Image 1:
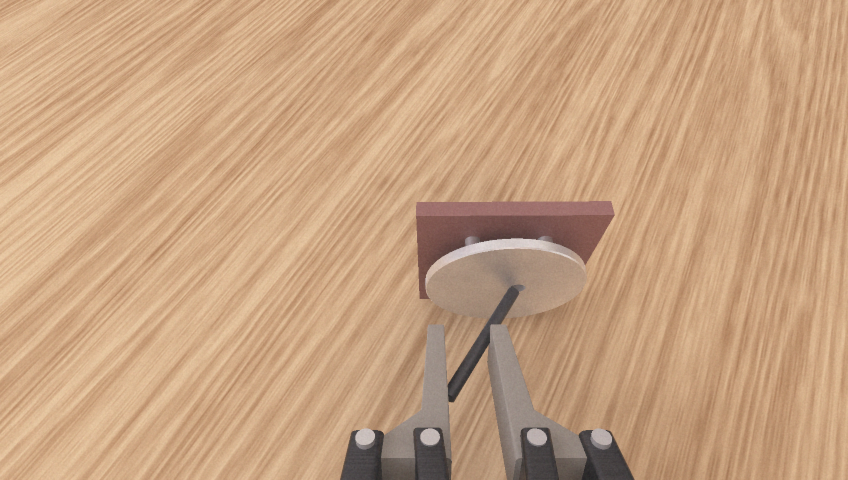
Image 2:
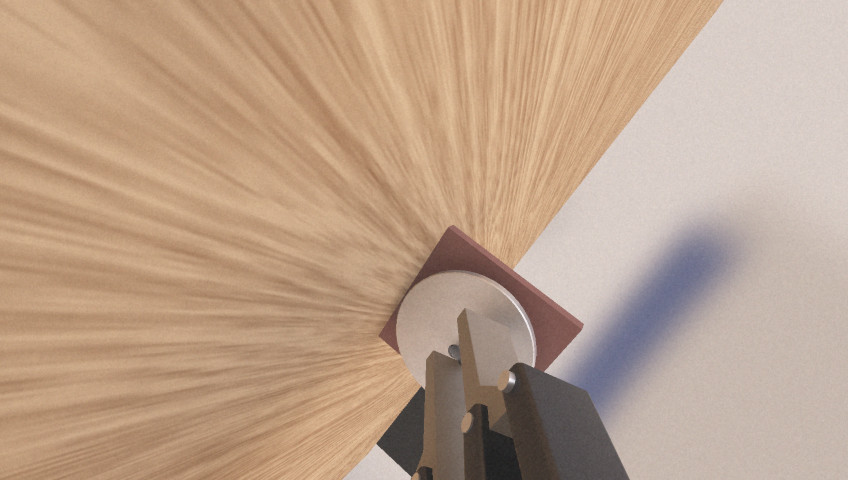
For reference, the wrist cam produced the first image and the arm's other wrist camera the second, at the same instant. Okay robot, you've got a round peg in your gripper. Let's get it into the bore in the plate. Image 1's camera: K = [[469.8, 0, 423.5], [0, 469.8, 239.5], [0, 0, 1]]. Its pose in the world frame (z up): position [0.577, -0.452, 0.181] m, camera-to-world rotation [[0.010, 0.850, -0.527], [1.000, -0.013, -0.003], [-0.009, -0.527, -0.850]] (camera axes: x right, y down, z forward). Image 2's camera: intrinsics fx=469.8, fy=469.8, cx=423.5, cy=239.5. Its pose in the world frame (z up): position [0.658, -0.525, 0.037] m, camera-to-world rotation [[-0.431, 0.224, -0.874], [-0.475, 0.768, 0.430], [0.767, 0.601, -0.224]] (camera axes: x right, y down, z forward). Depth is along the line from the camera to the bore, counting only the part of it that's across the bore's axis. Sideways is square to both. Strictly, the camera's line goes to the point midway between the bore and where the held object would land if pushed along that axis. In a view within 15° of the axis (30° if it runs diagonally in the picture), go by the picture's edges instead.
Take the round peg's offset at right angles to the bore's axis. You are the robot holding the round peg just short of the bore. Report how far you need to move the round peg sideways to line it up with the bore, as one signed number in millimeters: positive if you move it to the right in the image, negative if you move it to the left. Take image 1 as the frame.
+1.3 mm

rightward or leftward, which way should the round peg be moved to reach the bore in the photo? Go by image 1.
rightward

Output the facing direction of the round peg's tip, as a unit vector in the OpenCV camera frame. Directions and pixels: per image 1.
[0.53, -0.59, 0.61]

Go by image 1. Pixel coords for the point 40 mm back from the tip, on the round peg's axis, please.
(459, 379)

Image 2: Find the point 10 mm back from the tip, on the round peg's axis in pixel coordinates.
(459, 354)

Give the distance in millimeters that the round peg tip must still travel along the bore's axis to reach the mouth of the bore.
1.3 mm

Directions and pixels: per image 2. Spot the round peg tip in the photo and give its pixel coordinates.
(455, 350)

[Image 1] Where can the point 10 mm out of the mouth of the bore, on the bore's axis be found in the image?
(520, 314)

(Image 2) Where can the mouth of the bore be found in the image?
(454, 351)

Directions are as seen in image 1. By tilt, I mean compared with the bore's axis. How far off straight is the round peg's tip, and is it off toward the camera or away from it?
21°, away from the camera

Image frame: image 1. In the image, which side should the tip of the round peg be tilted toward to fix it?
Left

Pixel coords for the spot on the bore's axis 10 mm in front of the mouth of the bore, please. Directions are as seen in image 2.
(444, 363)

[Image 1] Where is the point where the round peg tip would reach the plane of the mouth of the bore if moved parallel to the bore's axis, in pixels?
(513, 288)

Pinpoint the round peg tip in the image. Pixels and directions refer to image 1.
(513, 291)

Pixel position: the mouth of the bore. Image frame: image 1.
(517, 288)

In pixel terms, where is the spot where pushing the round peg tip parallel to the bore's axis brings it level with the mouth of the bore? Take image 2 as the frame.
(456, 349)

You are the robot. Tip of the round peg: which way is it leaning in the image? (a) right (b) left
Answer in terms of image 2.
b

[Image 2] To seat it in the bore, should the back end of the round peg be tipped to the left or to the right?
left
